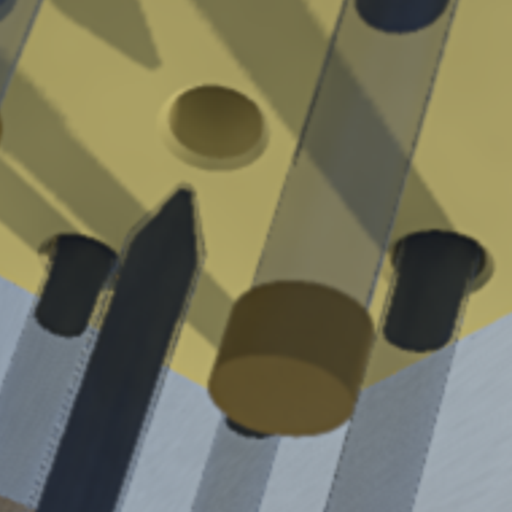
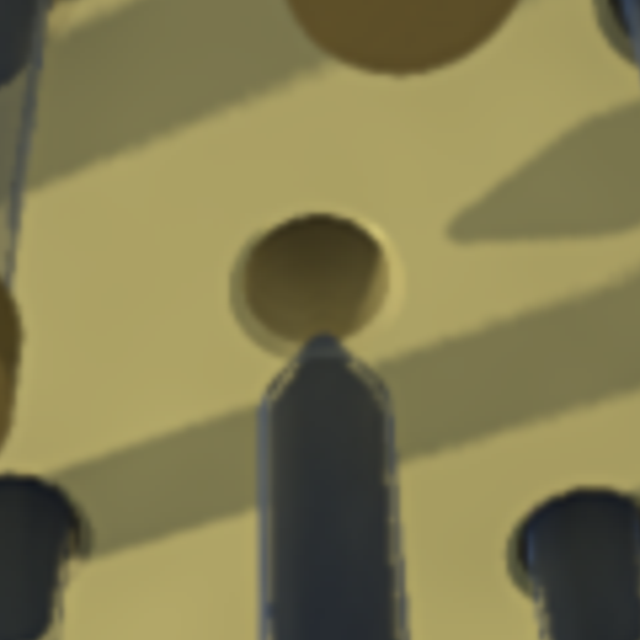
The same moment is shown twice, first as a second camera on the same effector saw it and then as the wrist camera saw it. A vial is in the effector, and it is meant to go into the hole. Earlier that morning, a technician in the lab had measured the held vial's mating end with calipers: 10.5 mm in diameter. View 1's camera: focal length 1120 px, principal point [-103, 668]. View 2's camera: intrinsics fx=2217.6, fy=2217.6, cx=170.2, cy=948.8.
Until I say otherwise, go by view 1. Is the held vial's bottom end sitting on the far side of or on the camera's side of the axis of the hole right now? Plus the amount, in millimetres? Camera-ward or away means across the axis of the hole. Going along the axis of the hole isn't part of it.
0.0 mm
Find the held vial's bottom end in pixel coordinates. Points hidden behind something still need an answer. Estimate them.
[185, 189]
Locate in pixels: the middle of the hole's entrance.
[212, 130]
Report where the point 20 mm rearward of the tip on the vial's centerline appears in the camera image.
[141, 318]
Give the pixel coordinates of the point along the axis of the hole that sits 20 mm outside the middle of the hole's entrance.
[169, 255]
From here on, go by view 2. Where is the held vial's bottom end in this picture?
[323, 347]
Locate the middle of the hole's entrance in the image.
[316, 288]
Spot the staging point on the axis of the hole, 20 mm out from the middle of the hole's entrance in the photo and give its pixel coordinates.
[321, 427]
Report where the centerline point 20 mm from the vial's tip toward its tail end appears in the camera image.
[328, 496]
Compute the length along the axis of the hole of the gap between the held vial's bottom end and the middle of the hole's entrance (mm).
9.9
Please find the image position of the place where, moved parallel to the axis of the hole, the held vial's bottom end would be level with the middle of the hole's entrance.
[320, 281]
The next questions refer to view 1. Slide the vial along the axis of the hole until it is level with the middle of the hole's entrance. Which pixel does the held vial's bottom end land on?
[206, 128]
